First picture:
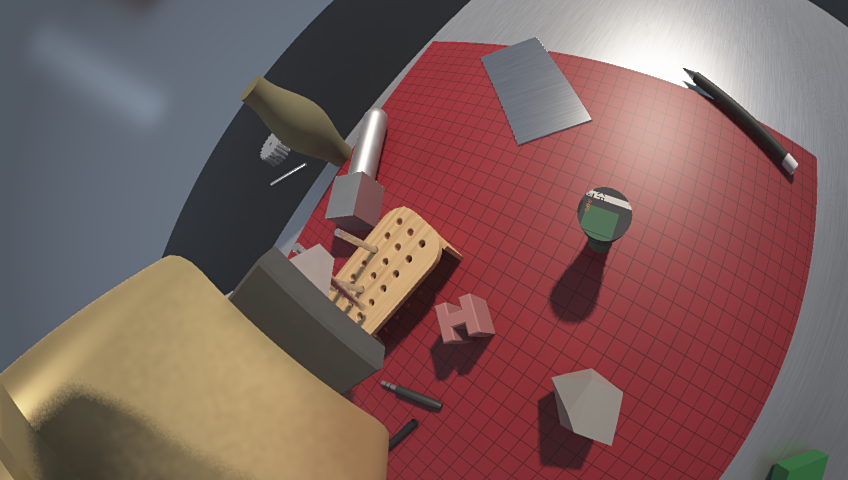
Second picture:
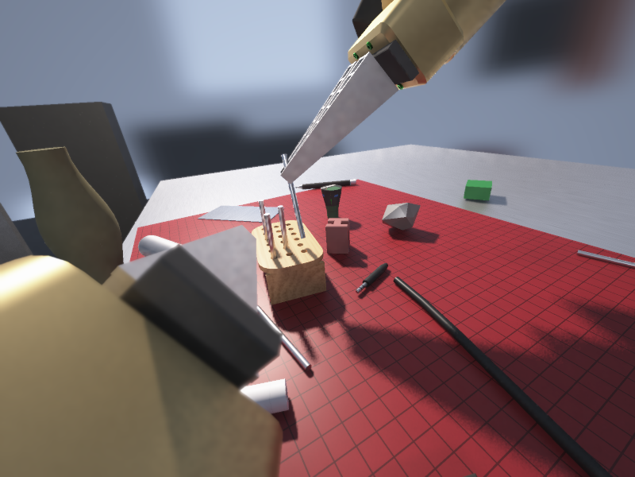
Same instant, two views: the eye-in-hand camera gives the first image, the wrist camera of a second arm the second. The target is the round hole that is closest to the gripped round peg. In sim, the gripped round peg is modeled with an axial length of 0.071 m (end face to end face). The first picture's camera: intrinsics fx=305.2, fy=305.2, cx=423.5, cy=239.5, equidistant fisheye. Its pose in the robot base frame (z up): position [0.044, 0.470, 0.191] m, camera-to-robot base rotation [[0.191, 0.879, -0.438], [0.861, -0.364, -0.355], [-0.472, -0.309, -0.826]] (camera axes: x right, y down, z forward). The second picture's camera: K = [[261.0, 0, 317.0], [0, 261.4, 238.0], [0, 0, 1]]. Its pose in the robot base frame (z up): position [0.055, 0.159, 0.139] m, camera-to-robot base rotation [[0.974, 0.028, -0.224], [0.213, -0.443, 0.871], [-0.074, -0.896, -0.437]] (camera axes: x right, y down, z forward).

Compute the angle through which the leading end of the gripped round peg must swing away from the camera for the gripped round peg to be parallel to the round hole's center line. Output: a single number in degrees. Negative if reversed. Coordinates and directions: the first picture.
-8
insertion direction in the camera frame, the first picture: [0.47, 0.31, 0.83]
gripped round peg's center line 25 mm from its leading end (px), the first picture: [343, 290]
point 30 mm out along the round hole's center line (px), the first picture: [339, 295]
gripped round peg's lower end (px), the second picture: [303, 238]
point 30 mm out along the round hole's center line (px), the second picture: [296, 213]
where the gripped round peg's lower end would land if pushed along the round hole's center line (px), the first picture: [369, 309]
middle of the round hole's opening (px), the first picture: [370, 302]
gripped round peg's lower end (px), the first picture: [362, 307]
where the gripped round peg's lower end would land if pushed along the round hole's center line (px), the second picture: [304, 245]
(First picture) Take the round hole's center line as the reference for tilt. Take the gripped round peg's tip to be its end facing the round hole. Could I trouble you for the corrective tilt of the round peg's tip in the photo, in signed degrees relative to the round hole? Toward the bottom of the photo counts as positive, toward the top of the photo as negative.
-16°
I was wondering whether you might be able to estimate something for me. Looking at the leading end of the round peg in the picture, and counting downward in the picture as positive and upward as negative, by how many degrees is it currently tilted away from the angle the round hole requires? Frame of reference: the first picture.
+16°
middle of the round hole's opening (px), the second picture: [300, 244]
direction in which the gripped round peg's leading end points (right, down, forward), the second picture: [0.21, 0.96, 0.16]
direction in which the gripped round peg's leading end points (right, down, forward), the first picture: [0.28, 0.56, 0.78]
